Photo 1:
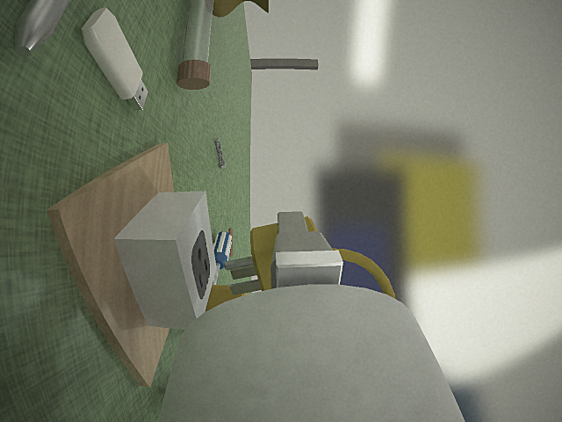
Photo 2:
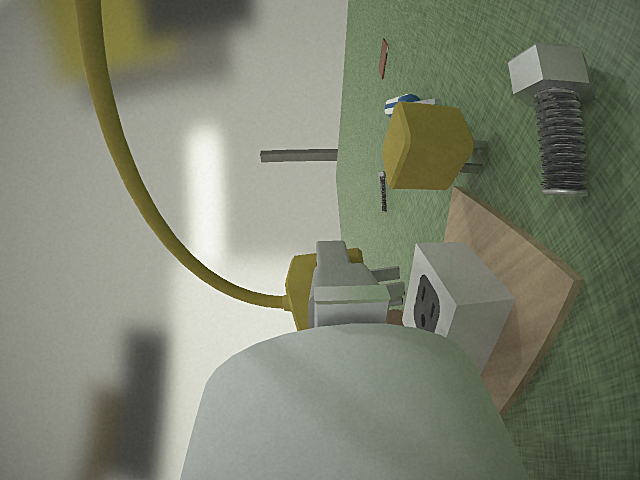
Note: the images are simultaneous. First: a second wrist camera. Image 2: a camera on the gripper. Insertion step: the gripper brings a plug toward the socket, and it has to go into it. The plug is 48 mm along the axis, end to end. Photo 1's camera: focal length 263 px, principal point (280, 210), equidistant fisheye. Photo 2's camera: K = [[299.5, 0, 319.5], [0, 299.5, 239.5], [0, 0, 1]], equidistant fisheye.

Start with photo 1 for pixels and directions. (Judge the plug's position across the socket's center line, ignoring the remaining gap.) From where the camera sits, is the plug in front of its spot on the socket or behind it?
behind
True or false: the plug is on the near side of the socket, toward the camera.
False
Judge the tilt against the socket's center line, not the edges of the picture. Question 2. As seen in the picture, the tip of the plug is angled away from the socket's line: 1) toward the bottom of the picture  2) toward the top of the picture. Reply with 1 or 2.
1
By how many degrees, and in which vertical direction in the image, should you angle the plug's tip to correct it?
11° up
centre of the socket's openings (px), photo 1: (201, 264)
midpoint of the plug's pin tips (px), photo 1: (228, 274)
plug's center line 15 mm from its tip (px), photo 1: (256, 269)
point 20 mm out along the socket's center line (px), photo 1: (241, 265)
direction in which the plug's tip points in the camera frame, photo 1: [-0.98, 0.21, -0.04]
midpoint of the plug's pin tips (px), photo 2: (402, 289)
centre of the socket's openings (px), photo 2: (425, 311)
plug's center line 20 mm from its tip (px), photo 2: (357, 295)
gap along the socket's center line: 11.7 mm
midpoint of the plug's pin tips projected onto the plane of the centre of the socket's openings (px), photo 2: (426, 288)
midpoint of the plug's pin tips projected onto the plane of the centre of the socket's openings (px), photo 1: (206, 274)
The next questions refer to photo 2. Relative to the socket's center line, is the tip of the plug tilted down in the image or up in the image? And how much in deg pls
5° up
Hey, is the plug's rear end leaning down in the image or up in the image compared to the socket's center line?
down
